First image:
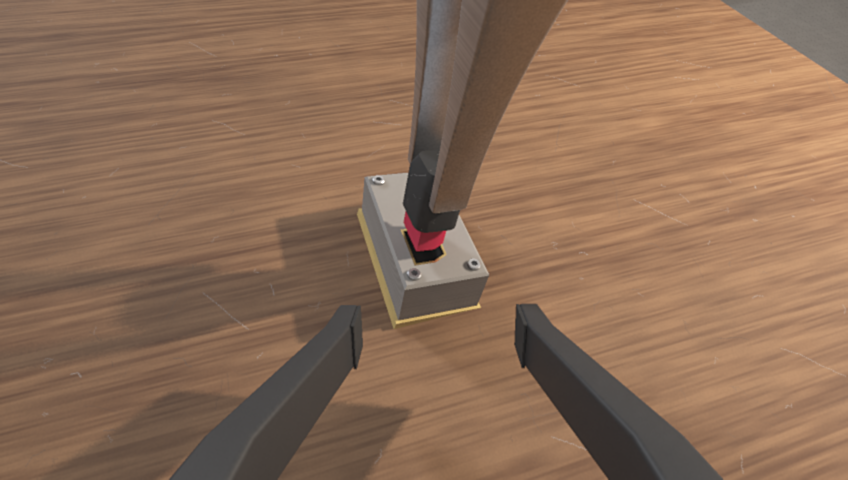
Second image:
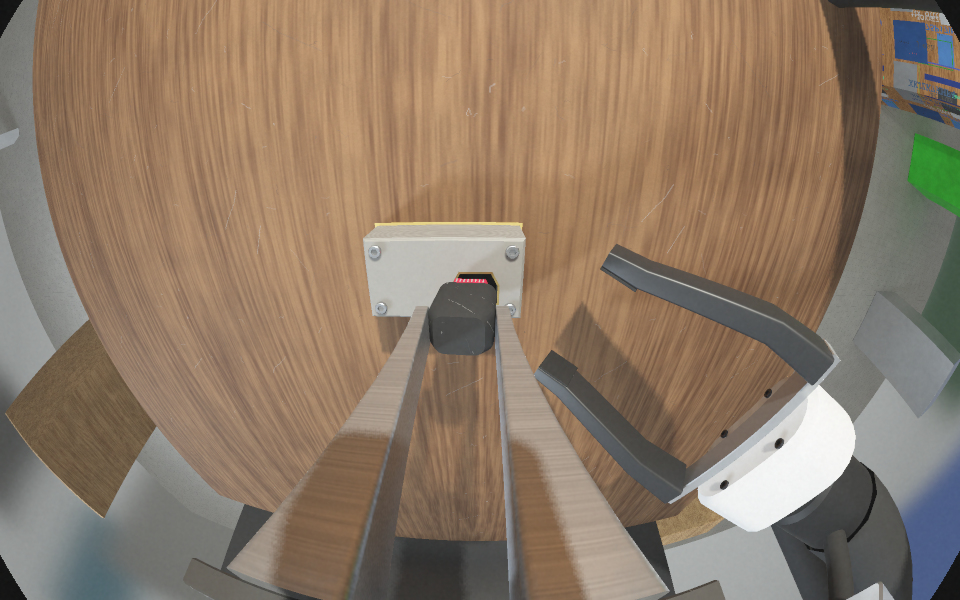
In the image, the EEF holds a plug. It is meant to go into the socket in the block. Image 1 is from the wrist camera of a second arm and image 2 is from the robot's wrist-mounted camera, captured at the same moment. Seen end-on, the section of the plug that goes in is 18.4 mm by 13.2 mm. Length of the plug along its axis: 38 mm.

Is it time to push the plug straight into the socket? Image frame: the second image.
Not yet. Swing the plug's tail end 5° right and 3° farther from the camera, pivoting on its tip. Shift the plug 2.0 mm right. Then push it straight in.
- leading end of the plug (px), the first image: [423, 235]
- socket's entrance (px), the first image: [424, 244]
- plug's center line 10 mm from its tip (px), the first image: [427, 217]
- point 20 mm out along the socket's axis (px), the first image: [431, 212]
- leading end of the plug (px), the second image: [470, 293]
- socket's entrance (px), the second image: [475, 288]
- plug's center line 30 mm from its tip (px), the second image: [461, 325]
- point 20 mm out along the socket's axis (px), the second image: [474, 310]
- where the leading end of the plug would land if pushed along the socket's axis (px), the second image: [470, 289]
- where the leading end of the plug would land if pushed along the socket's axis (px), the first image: [422, 241]
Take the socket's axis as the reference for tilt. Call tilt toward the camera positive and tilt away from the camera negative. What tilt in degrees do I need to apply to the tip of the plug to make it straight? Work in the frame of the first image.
-6°
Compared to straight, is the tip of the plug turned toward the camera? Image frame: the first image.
Yes
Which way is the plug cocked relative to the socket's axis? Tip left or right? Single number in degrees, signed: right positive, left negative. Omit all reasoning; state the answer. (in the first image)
-1
